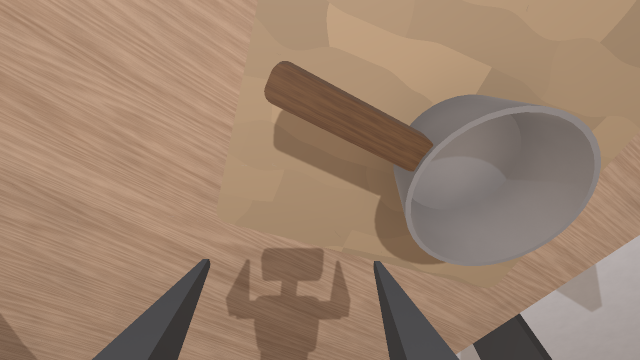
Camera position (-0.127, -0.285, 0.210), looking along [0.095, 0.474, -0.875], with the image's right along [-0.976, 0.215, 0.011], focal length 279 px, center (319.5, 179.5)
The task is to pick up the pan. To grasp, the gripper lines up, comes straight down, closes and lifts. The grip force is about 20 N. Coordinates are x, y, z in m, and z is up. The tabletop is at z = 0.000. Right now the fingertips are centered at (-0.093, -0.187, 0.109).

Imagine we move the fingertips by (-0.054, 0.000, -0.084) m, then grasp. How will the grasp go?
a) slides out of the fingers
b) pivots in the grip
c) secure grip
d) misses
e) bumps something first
c
